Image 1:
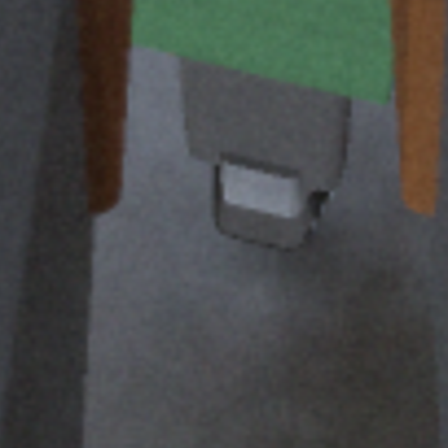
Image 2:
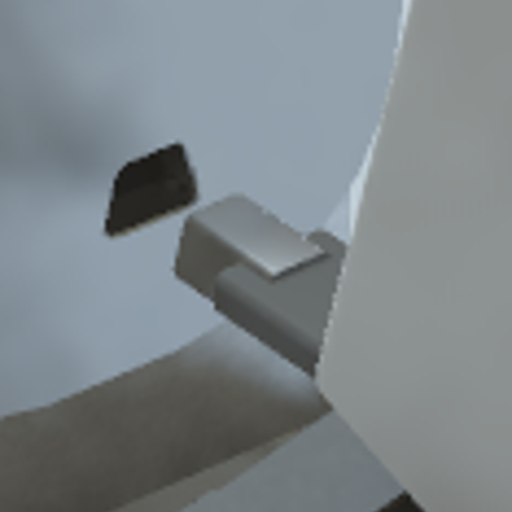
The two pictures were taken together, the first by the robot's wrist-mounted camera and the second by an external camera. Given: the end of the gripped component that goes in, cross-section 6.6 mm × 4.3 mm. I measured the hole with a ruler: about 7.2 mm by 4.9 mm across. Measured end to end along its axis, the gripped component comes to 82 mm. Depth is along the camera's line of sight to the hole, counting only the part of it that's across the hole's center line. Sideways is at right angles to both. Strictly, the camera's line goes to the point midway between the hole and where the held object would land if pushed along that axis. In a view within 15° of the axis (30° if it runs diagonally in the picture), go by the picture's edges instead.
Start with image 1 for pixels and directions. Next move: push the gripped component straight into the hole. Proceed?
Yes. It's lined up and straight, so slide it straight in.
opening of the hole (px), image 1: (266, 201)
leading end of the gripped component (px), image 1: (267, 176)
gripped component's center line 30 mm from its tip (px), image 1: (265, 13)
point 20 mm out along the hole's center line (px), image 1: (265, 108)
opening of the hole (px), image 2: (152, 188)
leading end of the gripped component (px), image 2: (213, 231)
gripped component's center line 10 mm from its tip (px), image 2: (312, 298)
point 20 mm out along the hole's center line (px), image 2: (348, 324)
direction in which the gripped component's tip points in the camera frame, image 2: [-0.65, -0.43, 0.62]
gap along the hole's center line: 7 mm
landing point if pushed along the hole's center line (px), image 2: (150, 187)
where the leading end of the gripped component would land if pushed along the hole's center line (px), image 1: (267, 204)
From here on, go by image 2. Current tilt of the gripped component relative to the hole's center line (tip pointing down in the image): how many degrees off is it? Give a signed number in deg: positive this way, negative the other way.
0
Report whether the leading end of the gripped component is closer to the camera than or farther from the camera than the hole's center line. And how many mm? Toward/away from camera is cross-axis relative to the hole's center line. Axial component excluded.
0 mm
